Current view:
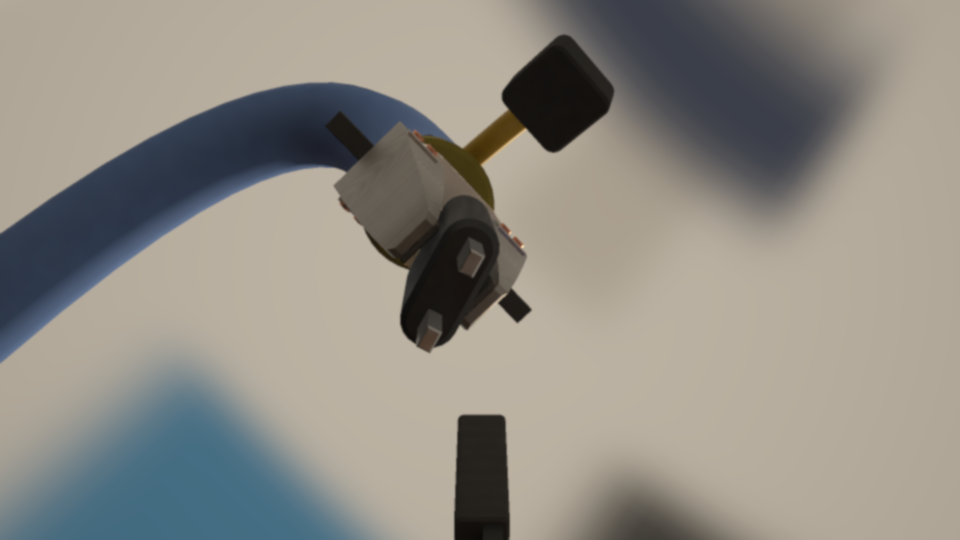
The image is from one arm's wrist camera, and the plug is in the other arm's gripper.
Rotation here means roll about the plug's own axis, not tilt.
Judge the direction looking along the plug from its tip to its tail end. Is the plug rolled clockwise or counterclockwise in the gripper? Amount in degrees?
Counterclockwise, 18°
